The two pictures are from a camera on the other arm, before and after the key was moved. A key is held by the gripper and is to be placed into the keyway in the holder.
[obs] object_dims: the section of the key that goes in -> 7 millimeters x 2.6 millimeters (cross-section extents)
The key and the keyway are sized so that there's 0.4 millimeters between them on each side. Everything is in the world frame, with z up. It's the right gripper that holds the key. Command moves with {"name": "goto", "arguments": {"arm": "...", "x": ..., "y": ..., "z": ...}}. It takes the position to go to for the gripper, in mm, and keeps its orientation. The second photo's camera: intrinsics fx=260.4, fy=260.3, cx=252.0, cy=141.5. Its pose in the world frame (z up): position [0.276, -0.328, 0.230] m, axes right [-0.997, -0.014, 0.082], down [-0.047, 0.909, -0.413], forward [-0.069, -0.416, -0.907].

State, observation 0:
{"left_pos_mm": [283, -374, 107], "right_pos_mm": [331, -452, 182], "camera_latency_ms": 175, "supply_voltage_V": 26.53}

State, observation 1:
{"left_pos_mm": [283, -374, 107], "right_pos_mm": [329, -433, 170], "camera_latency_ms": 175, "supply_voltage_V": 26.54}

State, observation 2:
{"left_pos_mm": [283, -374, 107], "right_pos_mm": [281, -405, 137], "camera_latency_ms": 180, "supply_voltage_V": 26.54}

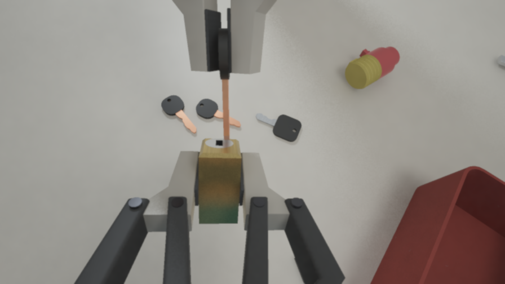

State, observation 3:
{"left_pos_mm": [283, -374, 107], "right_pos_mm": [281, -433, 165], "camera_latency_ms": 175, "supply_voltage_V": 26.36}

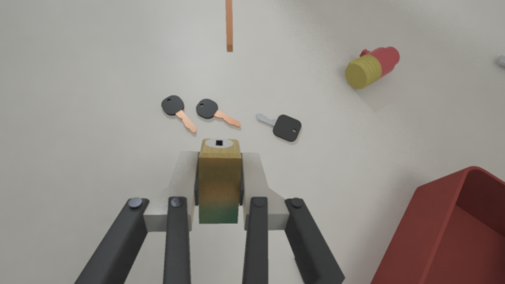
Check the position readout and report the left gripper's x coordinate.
283
